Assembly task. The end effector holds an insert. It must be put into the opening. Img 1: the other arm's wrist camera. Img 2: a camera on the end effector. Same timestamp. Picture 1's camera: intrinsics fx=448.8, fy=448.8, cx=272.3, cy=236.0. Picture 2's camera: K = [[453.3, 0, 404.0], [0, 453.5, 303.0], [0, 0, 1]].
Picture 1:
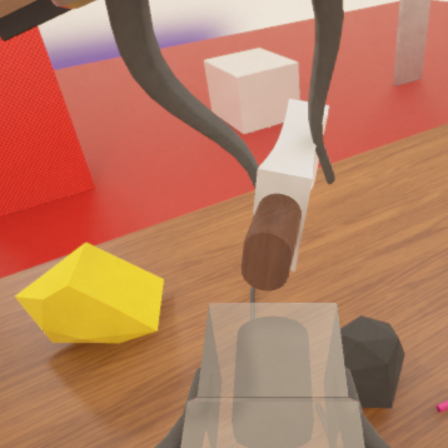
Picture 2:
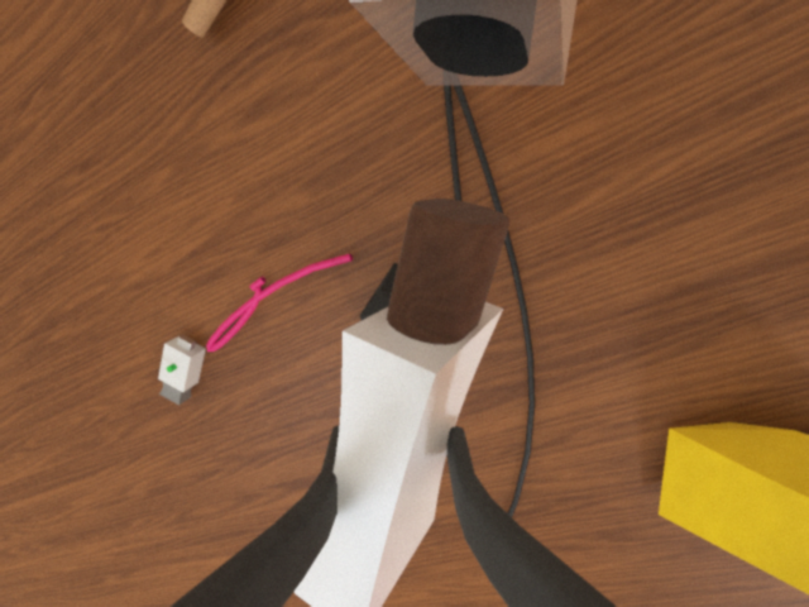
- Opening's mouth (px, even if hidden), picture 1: (272, 345)
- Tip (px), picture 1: (265, 263)
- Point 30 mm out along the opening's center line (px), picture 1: (272, 257)
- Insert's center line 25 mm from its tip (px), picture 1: (279, 217)
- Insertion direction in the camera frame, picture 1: [0.00, 0.71, -0.70]
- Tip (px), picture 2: (463, 210)
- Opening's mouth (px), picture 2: (473, 50)
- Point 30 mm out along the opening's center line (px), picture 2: (451, 229)
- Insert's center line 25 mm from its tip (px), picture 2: (430, 335)
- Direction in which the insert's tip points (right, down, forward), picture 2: [0.21, -0.90, -0.38]
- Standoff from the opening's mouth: 26.5 mm
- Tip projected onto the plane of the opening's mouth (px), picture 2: (484, 46)
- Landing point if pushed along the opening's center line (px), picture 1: (264, 342)
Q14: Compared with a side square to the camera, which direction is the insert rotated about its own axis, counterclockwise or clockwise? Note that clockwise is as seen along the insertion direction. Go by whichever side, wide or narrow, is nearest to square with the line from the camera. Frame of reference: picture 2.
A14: Counterclockwise
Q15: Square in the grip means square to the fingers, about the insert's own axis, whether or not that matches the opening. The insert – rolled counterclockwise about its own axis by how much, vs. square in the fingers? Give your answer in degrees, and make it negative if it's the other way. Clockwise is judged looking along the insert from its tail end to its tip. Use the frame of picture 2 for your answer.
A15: 28
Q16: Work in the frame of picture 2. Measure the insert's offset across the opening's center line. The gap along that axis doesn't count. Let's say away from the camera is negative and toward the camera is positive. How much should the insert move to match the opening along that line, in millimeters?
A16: -1.9 mm
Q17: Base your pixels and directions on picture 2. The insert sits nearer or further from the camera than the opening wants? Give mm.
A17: Nearer, 1.9 mm.
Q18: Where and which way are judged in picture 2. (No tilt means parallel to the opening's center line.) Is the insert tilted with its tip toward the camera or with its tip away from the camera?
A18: It's tilted 12° with its tip toward the camera.
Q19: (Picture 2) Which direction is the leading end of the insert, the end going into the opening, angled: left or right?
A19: right
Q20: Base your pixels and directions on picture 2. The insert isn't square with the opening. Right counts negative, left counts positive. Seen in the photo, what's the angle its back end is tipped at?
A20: 8°
